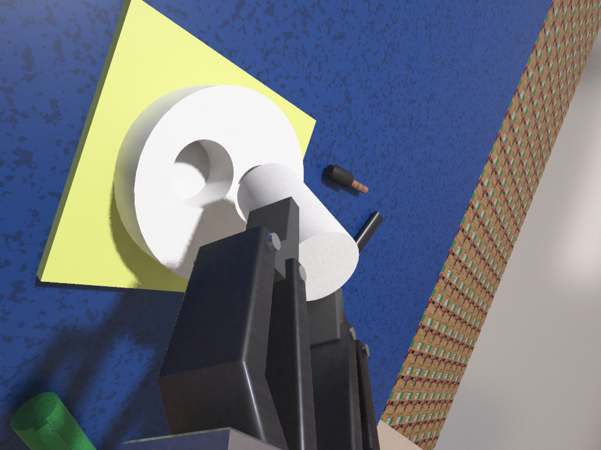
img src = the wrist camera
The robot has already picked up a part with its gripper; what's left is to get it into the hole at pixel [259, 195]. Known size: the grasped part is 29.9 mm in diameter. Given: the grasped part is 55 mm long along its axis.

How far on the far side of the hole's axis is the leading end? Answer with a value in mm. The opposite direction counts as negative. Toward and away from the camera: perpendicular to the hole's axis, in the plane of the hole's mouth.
-20.2
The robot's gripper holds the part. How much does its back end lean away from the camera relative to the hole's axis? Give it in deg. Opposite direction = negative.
-14.4
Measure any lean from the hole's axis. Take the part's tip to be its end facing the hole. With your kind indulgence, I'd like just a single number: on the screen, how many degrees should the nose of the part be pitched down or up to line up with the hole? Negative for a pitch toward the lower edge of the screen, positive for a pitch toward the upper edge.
-21.1°
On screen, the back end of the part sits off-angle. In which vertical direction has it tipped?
Down
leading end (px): (269, 193)
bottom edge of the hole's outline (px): (251, 223)
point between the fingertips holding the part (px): (297, 240)
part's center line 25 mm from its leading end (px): (289, 222)
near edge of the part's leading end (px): (241, 181)
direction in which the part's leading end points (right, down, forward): [-0.37, -0.54, 0.76]
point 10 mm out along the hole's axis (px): (271, 198)
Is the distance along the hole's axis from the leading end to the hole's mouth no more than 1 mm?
no
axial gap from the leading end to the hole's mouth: 29.4 mm
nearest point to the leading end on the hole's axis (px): (297, 206)
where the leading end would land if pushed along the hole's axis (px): (231, 182)
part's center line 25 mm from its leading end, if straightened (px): (308, 205)
